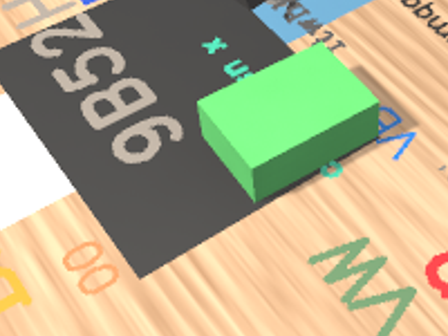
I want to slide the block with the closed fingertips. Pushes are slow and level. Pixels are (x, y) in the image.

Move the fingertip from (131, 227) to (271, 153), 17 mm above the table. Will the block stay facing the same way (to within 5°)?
No.
